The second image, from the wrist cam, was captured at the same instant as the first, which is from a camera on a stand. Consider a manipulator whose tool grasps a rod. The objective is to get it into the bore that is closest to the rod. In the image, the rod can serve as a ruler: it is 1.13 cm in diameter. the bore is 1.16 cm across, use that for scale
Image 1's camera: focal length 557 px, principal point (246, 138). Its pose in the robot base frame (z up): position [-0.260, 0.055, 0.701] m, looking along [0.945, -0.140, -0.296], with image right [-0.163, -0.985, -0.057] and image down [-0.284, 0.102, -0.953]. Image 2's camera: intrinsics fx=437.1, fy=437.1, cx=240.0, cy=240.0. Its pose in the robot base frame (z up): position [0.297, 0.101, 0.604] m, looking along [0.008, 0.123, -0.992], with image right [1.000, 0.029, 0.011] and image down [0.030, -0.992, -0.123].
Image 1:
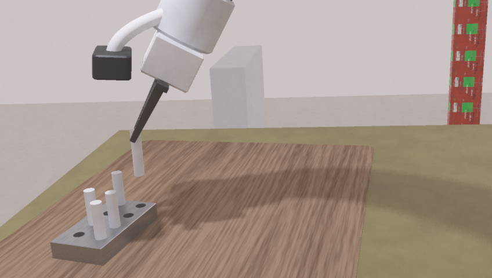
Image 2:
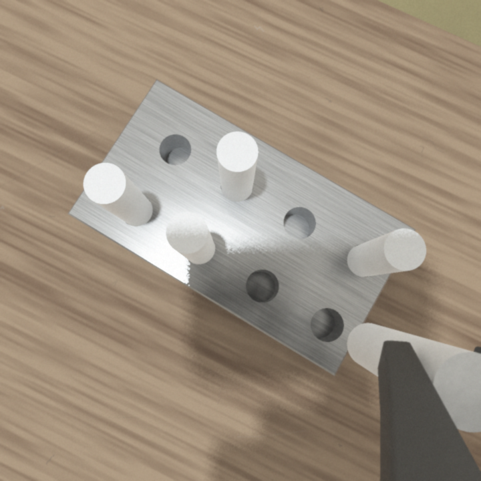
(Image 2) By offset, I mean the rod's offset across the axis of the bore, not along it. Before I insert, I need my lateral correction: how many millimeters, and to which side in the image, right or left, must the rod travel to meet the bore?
3 mm, left
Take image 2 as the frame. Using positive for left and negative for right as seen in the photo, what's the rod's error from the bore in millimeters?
-3 mm
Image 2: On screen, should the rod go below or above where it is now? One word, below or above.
above
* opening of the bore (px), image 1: (140, 205)
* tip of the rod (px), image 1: (139, 174)
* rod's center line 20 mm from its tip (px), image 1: (137, 157)
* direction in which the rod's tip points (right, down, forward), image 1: [0.04, 0.95, 0.31]
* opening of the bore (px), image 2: (327, 324)
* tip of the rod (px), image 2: (368, 344)
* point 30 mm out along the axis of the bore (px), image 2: (349, 332)
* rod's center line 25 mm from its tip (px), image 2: (402, 360)
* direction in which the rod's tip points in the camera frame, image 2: [0.01, 0.11, 0.99]
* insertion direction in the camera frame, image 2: [-0.01, 0.12, 0.99]
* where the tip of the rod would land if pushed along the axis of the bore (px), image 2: (337, 333)
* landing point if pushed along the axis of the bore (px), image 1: (143, 204)
